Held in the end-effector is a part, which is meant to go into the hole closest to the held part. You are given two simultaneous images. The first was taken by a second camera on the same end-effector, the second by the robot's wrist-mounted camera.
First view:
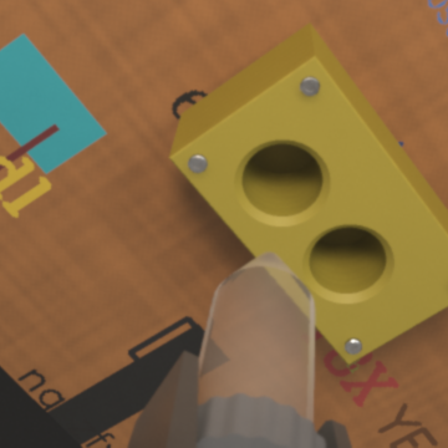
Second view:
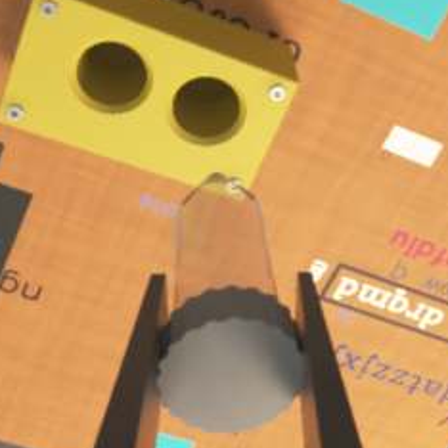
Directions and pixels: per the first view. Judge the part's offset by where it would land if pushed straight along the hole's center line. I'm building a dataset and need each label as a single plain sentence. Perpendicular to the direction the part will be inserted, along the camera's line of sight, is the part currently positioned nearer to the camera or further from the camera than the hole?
It is positioned nearer to the camera.

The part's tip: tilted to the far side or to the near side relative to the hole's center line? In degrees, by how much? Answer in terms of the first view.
0 degrees

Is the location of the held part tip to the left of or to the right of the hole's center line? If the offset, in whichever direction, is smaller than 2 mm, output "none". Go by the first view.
Left

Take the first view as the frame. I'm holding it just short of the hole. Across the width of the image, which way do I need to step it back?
To the right.

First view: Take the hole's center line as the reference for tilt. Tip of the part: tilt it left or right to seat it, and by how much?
Left by 3°

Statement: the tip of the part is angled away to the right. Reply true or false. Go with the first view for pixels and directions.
true
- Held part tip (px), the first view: (269, 262)
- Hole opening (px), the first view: (282, 184)
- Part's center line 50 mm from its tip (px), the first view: (249, 422)
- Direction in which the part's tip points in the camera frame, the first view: [0.04, -0.40, 0.92]
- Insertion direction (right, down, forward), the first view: [-0.01, -0.40, 0.92]
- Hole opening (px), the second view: (206, 110)
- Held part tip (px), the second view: (216, 180)
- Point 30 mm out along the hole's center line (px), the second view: (203, 158)
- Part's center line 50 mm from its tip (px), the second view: (226, 311)
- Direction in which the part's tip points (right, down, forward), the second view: [-0.11, -0.37, 0.92]
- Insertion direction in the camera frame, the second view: [-0.06, -0.39, 0.92]
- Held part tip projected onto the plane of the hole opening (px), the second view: (217, 109)
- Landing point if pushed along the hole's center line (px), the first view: (270, 178)
